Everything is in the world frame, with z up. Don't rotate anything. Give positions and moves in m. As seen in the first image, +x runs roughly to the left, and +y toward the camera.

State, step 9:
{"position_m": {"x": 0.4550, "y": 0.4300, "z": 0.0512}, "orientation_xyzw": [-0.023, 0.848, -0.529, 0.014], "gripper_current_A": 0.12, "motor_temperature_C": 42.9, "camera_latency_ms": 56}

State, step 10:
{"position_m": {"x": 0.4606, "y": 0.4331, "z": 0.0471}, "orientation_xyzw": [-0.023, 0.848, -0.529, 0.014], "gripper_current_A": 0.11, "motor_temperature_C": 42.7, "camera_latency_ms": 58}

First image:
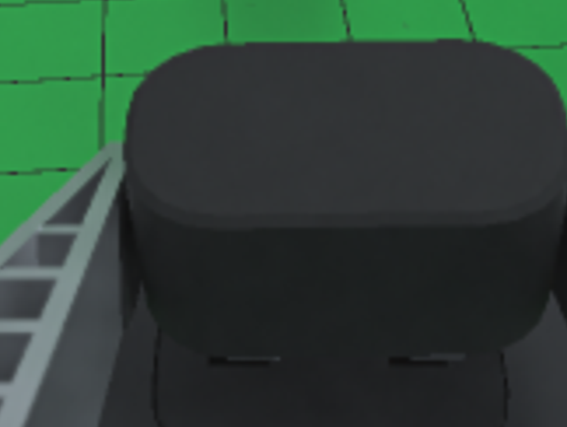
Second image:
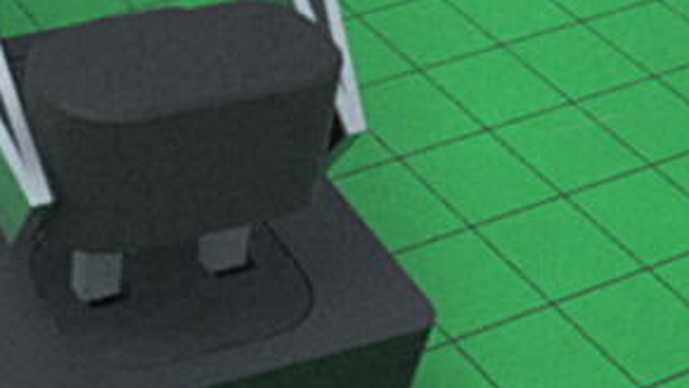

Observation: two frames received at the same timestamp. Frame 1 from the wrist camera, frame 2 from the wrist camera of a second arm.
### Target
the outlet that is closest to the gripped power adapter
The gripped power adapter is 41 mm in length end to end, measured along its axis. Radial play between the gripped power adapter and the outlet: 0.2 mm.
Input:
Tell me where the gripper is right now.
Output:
{"x": 0.4606, "y": 0.4331, "z": 0.0471}
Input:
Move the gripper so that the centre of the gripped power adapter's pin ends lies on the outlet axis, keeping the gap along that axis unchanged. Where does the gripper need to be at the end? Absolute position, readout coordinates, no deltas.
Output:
{"x": 0.4626, "y": 0.4330, "z": 0.0471}
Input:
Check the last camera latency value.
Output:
58 ms
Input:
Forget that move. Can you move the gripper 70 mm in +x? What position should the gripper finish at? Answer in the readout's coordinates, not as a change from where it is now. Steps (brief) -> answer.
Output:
Now at {"x": 0.4606, "y": 0.4331, "z": 0.0471}
Move by {"x": 0.0700, "y": 0.0000, "z": 0.0000}
x: 0.4606 + 0.0700 = 0.5306
y: 0.4331 + 0.0000 = 0.4331
z: 0.0471 + 0.0000 = 0.0471
Answer: {"x": 0.5306, "y": 0.4331, "z": 0.0471}
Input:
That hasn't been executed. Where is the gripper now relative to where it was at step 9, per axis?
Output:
{"x": 0.0056, "y": 0.0031, "z": -0.0041}
